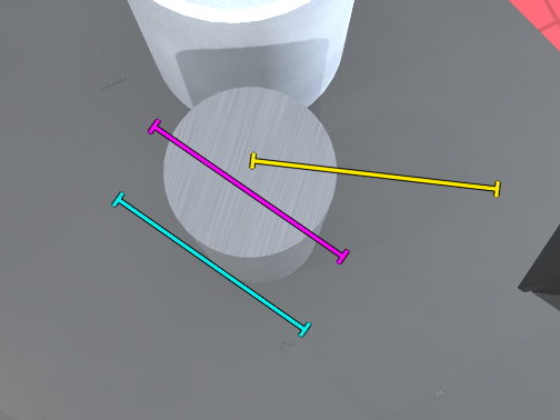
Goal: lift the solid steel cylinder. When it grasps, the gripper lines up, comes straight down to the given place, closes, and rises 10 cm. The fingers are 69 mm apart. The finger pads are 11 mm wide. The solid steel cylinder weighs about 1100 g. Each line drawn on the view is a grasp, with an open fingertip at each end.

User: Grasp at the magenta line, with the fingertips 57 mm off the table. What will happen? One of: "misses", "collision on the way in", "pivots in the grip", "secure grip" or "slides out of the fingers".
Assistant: secure grip
